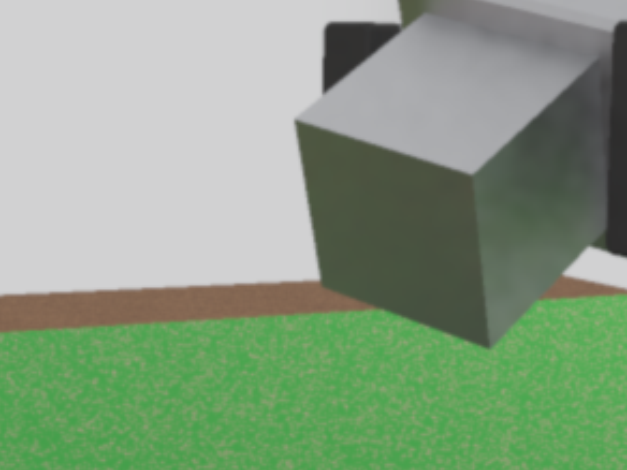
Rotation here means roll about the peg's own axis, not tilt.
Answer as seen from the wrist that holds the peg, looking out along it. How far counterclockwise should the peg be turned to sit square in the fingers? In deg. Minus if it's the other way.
-16
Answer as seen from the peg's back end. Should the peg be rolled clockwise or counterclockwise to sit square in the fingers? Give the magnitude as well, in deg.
16° clockwise
